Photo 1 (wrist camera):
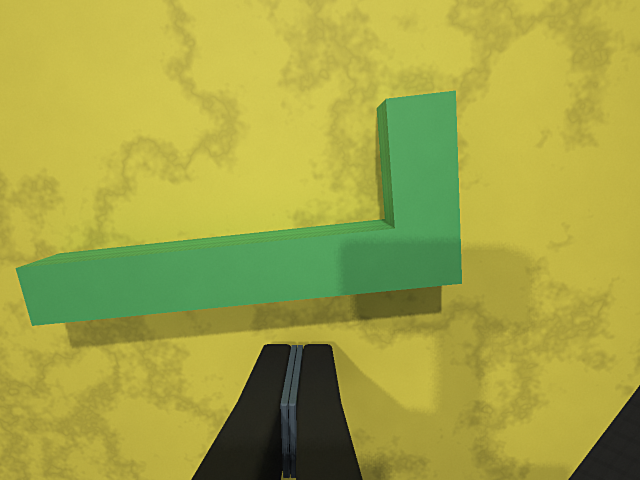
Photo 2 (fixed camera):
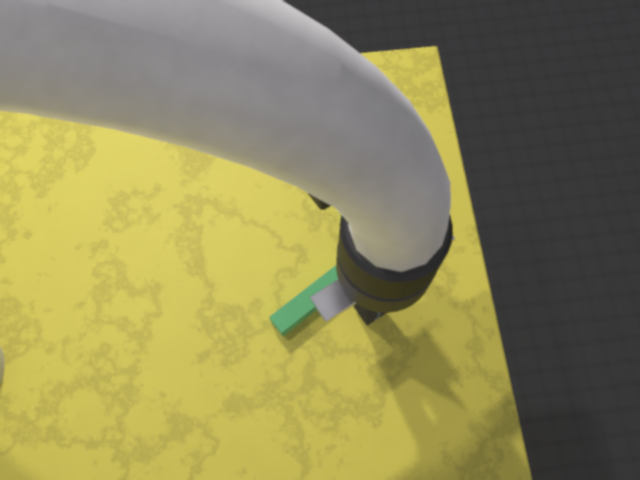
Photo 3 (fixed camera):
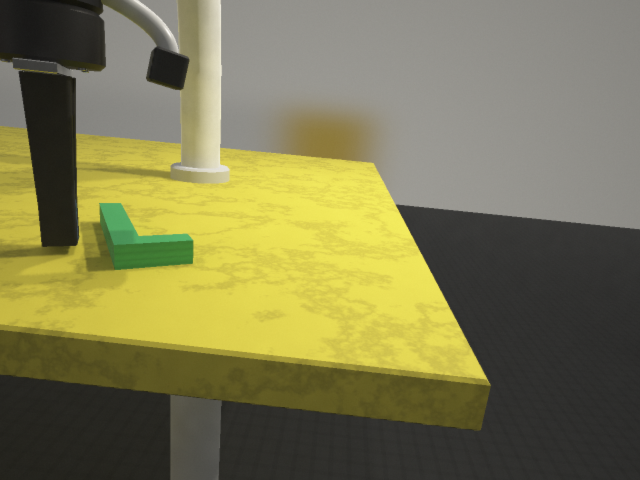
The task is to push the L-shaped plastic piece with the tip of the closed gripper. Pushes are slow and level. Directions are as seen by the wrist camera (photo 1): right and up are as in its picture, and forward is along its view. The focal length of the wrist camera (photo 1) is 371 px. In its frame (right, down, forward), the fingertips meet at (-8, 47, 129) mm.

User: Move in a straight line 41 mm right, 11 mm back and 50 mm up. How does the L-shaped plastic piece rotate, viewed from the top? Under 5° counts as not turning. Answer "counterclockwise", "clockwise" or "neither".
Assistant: counterclockwise

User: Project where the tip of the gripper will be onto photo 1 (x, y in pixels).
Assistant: (423, 229)
